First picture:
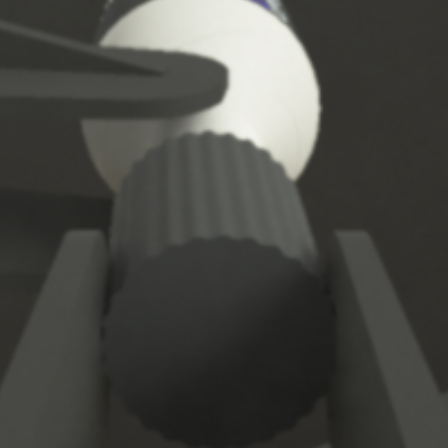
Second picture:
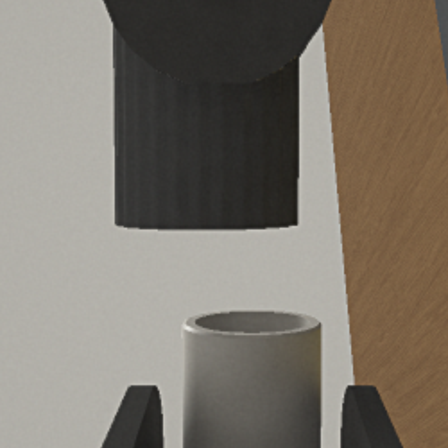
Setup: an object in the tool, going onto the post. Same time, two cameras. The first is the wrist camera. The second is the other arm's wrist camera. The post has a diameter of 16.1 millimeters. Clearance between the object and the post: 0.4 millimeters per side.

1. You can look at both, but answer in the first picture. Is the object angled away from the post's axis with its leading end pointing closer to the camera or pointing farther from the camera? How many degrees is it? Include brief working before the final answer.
If it were straight, the object would be seen about 25° from end-on
It's seen about 25° from end-on
Its rear end leans 25 - 25 = 0°
So: 0°
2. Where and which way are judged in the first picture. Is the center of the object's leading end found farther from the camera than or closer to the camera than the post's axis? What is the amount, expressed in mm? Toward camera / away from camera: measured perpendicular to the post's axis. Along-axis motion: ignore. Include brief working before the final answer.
The first picture: leading end at x=206, y=219, post at x=208, y=218
The second picture: leading end at x=207, y=224, post at x=252, y=321
Let g be the gap along the axis, d the offset away from the first picture's camera, and s the offset to the right in the first picture
s ≈ -0.2 mm
In the first picture it looks 0.1 mm out along the axis: 0.42 g + 0.91 d = 0.1
In the second picture it looks 11.0 mm out along the axis: 0.98 g + 0.01 d + 0.19 s = 11.0
Solving: g = 11.3 mm, d = -5.1 mm
So: 5.1 mm closer
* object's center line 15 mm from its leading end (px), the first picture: x=214, y=285
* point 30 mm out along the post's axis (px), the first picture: x=219, y=354
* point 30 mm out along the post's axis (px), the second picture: x=252, y=58
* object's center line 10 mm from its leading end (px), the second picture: x=207, y=135
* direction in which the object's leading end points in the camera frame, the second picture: [0.00, 1.00, 0.07]
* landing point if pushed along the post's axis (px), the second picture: x=207, y=322
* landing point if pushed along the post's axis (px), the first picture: x=203, y=179
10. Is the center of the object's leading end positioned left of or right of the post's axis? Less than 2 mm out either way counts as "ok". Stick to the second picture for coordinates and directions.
left
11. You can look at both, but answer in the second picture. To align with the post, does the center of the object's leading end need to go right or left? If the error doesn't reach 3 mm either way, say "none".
right
